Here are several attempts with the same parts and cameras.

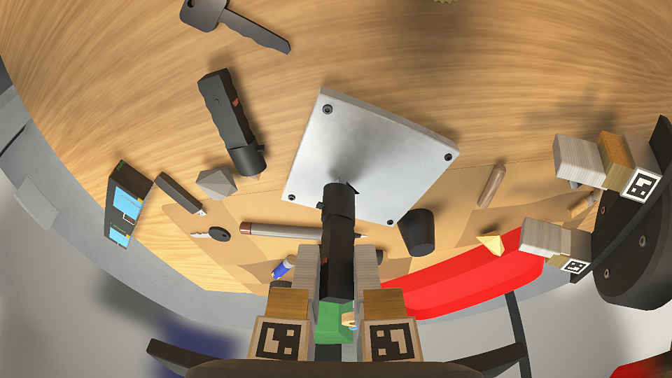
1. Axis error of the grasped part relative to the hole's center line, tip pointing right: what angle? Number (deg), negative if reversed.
1
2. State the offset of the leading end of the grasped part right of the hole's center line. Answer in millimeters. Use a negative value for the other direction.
-5
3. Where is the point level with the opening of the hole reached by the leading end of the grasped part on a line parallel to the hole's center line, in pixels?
x=339, y=180

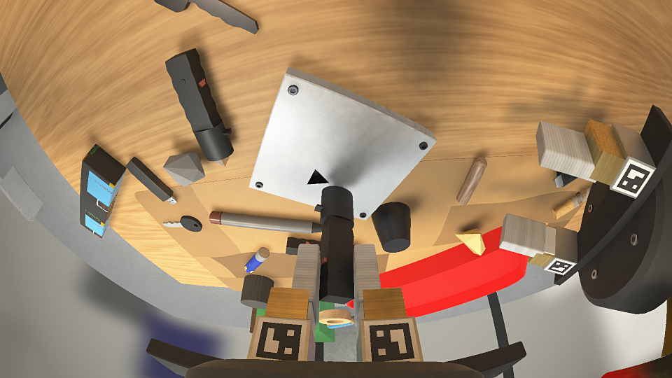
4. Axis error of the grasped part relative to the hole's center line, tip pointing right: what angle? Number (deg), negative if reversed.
1
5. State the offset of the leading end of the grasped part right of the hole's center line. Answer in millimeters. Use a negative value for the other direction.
11
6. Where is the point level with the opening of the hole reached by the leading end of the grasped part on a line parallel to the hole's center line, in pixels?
x=337, y=184

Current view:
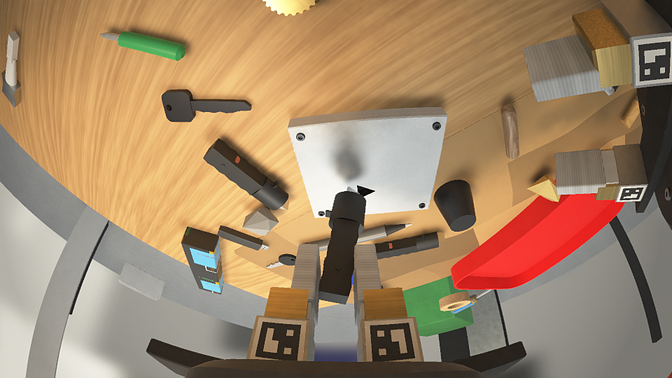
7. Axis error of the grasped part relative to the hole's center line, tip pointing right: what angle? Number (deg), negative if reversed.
8
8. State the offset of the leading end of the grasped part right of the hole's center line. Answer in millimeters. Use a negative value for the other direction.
-7
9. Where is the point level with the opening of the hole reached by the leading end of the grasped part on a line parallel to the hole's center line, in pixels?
x=351, y=183

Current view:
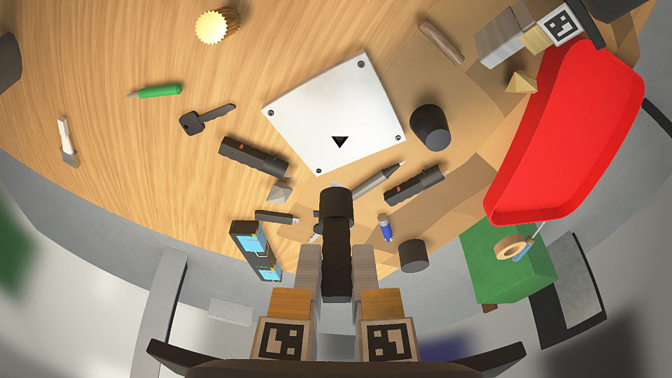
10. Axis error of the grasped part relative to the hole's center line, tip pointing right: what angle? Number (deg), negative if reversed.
-1
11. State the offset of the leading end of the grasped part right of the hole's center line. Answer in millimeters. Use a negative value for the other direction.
-3
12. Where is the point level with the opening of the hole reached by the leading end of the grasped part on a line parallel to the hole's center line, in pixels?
x=336, y=134

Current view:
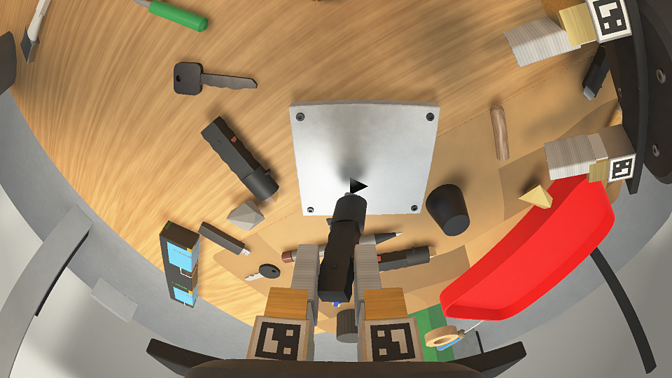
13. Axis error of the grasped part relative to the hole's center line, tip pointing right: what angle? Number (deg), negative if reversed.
9
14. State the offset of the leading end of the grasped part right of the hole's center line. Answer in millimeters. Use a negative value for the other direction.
-2
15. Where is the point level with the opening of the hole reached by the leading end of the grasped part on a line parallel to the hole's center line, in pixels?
x=352, y=188

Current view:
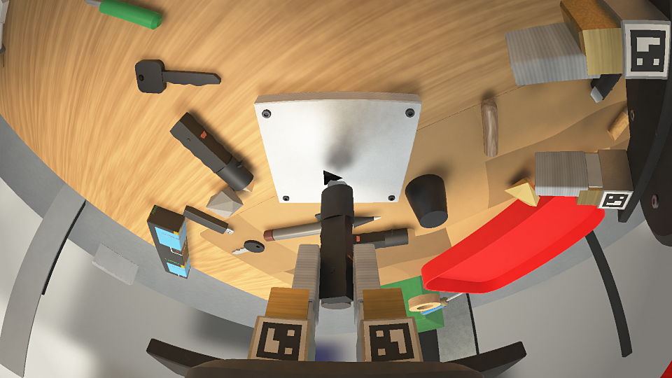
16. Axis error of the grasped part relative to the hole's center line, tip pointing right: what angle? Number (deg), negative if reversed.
0
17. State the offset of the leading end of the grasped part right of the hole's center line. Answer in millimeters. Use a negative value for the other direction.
4
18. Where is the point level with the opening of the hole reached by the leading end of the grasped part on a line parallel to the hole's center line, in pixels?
x=337, y=173

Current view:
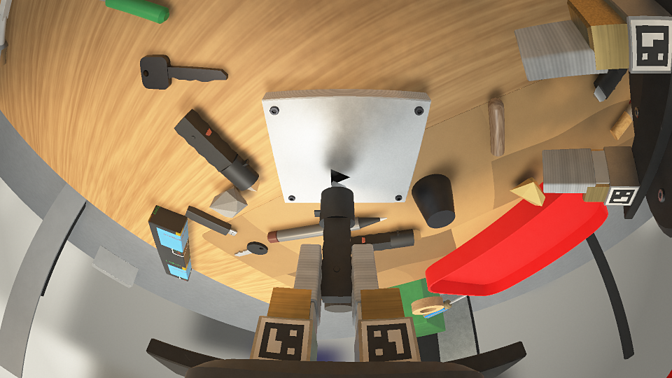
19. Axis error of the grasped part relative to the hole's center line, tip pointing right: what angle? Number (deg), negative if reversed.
0
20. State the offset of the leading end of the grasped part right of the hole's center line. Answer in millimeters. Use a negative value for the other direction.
0
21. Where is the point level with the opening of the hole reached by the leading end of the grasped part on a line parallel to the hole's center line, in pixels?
x=337, y=177

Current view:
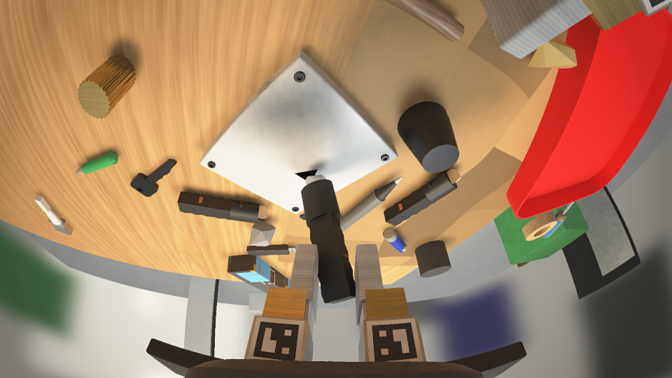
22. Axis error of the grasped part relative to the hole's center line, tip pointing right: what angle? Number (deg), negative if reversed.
-8
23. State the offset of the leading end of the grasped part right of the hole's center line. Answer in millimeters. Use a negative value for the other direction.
4
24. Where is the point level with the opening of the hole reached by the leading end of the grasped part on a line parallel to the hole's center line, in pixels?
x=314, y=172
